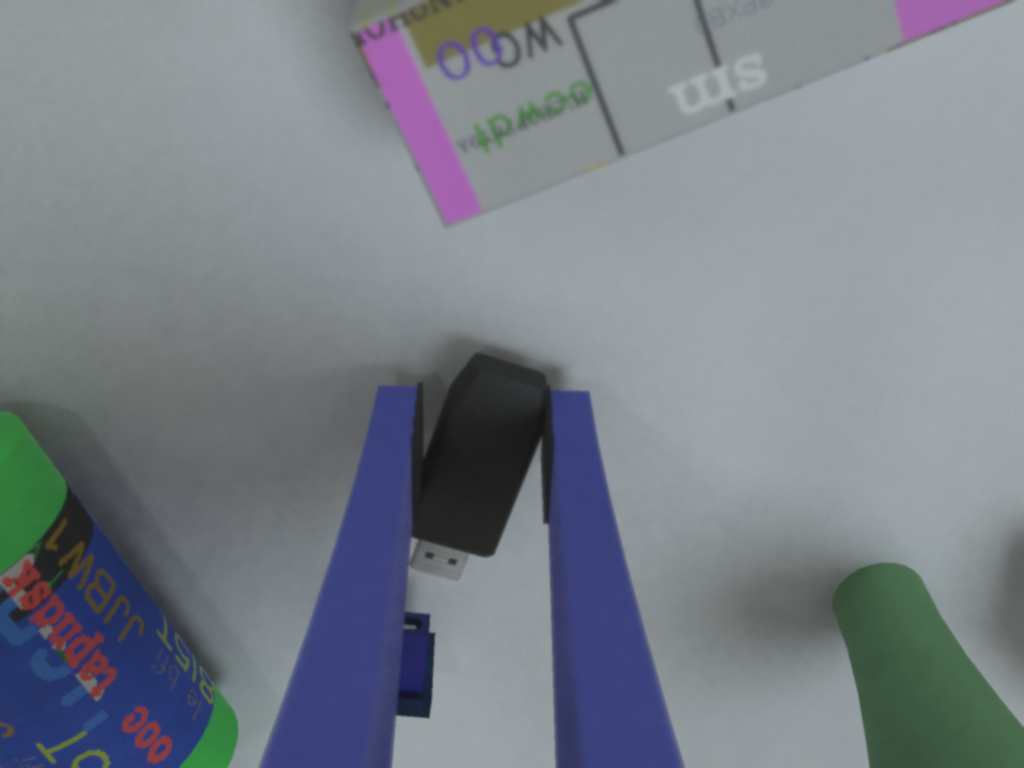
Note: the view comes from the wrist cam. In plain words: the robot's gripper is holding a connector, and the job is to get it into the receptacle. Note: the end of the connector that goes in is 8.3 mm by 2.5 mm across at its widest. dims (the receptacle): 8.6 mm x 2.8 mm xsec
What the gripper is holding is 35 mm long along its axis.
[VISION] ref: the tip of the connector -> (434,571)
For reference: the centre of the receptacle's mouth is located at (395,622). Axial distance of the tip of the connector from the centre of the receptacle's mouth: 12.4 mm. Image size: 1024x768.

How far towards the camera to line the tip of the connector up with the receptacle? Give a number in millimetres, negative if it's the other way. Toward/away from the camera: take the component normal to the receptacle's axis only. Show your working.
Tip at (434,571), receptacle at (395,622)
Gap along the axis ≈ 12.4 mm
Pushed straight in, it lands at (426,631)
Its miss has a component of 5.9 px nearer to the camera
Scale that way ≈ 4.39 px/mm
Offset = 5.9 / 4.39 = 1.3 mm
=> -1.3

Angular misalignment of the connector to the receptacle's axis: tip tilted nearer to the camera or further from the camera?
Nearer

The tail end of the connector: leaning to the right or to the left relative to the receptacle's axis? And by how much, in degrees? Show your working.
Tip at (434,571)
30 mm back along its center line: (498,403)
If it were straight, that would be at (456,407)
The difference has a component of 42.1 px to the right
At about 7.06 px/mm, that's 42.1 / 7.06 = 6.0 mm
Its tail end leans asin(6.0 / 30) = 12° that way, so its tip points to the left
=> Right, 12 degrees

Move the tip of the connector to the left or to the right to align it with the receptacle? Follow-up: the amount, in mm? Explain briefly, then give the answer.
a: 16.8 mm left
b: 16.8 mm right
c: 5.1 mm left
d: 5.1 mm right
Tip at (434,571), receptacle at (395,622)
Gap along the axis ≈ 12.4 mm
Pushed straight in, it lands at (426,631)
Its miss has a component of 32.0 px to the right
Scale that way ≈ 6.3 px/mm
Offset = 32.0 / 6.3 = 5.1 mm
=> c

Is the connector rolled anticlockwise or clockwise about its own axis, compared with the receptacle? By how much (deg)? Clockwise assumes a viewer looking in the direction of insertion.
Clockwise, 1 degree
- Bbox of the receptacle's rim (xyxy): [368, 614, 421, 629]
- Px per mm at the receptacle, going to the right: 6.3
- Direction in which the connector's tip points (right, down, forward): [-0.33, 0.87, 0.37]
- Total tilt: 14 degrees
